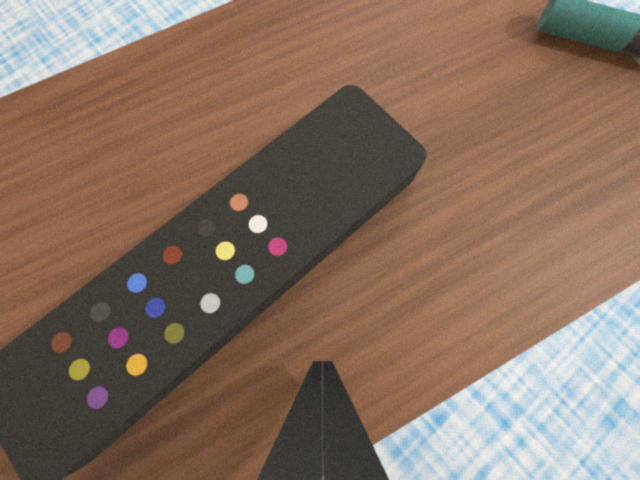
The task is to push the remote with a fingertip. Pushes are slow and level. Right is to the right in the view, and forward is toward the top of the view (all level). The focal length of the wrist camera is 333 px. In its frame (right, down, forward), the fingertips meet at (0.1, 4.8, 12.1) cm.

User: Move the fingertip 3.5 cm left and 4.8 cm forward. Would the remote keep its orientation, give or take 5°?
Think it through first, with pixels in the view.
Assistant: The push goes from (322, 372) to (235, 243).
In the view, it goes mostly up.
The center of mass is at (224, 262).
The push's line passes right of the center of mass.
Pushing up, right of the center of mass, turns it counterclockwise.
Answer: No
